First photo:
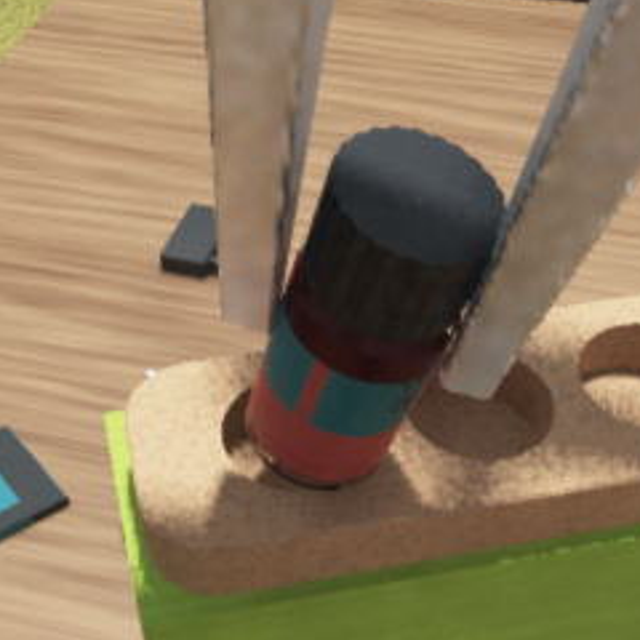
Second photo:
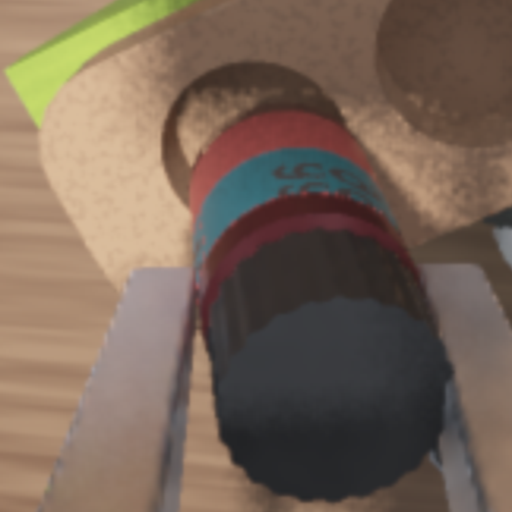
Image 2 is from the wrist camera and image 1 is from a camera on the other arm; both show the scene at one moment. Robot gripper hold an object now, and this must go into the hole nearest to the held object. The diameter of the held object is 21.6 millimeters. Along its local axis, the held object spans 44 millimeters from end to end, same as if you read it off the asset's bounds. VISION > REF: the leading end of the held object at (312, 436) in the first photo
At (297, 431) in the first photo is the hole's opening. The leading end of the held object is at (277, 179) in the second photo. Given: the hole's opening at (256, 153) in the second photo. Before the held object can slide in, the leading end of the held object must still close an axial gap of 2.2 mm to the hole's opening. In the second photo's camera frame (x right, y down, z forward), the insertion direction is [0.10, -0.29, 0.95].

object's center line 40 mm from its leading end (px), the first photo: (406, 226)
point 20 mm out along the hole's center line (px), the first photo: (302, 329)
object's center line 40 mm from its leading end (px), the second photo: (328, 372)
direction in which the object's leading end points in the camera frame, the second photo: [-0.14, -0.32, 0.94]
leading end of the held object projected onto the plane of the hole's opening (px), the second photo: (280, 172)
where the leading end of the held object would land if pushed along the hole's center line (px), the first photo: (312, 446)
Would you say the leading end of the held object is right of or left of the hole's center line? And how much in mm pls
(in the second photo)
right, 3.5 mm
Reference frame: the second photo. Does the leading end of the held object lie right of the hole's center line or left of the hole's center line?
right
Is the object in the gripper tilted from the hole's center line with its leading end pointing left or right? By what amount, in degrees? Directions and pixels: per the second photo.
left, 13°
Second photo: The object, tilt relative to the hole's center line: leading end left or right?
left
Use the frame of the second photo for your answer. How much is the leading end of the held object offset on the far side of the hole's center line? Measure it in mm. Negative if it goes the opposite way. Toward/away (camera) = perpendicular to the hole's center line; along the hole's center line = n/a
1.4
